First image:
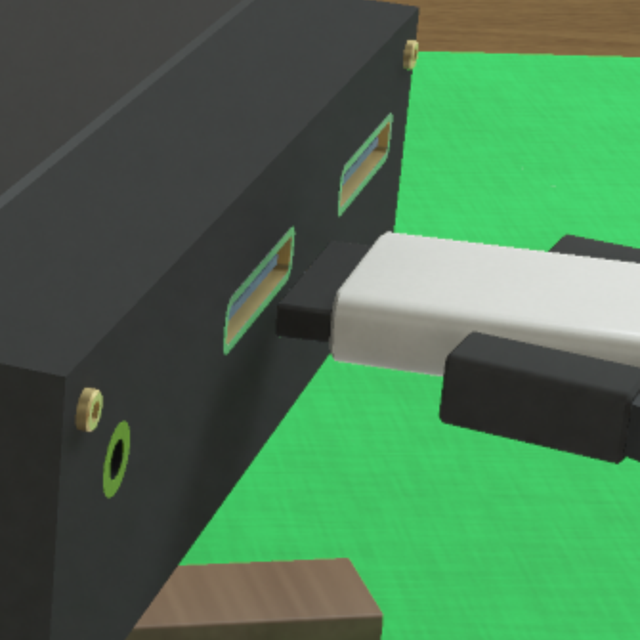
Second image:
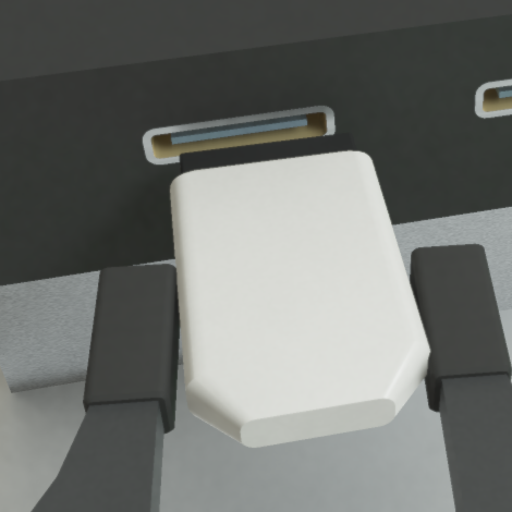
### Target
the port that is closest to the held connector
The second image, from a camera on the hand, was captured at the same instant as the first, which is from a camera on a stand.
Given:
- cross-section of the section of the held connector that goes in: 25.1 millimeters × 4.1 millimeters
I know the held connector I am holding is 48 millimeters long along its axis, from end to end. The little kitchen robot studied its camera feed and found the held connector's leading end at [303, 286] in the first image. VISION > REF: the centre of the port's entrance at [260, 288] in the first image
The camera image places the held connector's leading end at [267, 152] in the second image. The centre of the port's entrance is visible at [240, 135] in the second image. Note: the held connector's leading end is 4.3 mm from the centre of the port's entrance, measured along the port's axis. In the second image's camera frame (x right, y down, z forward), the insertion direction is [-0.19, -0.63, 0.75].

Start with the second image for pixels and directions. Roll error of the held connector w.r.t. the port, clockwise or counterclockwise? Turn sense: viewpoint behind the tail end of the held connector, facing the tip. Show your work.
Across its tip, its midline runs from [180, 163] to [352, 141]
Matched to the port, that would run from [180, 165] to [352, 139]
So it's rolled about 2° clockwise
=> Clockwise

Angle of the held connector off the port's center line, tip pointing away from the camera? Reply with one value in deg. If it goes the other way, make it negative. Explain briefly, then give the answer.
If it were straight, the held connector would be seen about 43° from end-on
It's seen about 40° from end-on
Its tail end leans 43 - 40 = 3° toward the camera, so its tip points away from the camera
=> 3

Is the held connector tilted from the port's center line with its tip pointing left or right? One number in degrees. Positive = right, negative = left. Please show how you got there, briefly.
Tip at [267, 152]
30 mm back along its center line: [296, 305]
If it were straight, that would be at [293, 314]
The difference has a component of 4.2 px right
At about 8.1 px/mm, that's 4.2 / 8.1 = 0.5 mm
Its tail end leans asin(0.5 / 30) = 1° that way, so its tip points left
=> -1
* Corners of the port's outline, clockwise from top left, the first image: [292, 234], [288, 270], [225, 346], [228, 307]
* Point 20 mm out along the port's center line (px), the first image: [428, 320]
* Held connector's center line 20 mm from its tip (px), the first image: [473, 309]
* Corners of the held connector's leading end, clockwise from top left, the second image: [178, 152], [352, 130], [352, 152], [181, 174]
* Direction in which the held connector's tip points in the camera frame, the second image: [-0.20, -0.59, 0.78]
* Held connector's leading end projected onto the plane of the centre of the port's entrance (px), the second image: [264, 132]
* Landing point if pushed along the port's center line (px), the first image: [268, 279]

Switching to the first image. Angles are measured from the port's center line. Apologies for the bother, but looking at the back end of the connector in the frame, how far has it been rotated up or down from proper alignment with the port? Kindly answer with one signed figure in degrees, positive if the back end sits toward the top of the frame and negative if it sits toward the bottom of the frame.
+3°

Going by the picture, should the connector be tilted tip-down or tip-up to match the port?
tip-up
